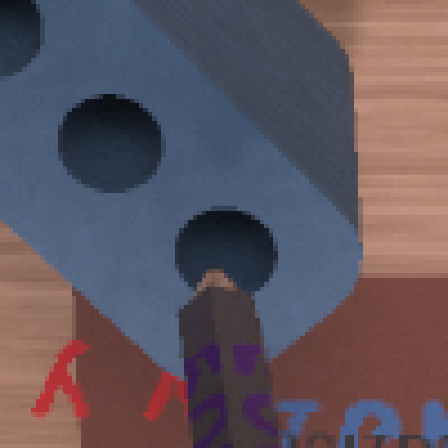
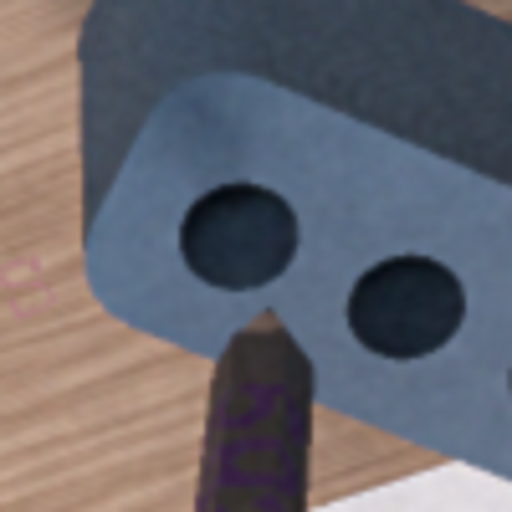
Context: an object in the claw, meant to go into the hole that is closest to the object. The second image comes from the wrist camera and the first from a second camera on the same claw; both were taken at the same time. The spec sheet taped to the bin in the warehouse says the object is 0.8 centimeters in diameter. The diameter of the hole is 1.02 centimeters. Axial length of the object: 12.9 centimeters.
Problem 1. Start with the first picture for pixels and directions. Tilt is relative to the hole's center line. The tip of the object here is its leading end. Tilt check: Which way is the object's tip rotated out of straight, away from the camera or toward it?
The tip is rotated 2° toward the camera.

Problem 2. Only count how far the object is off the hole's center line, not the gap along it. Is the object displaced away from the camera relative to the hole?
No

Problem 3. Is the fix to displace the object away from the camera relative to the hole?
Yes

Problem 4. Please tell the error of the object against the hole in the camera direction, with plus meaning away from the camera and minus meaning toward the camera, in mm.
-3 mm

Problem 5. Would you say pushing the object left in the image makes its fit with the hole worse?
Yes

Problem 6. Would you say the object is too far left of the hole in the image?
Yes

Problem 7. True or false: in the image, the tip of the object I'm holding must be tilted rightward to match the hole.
True

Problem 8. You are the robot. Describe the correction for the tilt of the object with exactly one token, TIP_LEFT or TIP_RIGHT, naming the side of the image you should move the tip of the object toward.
TIP_RIGHT

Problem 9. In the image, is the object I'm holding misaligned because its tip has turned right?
No
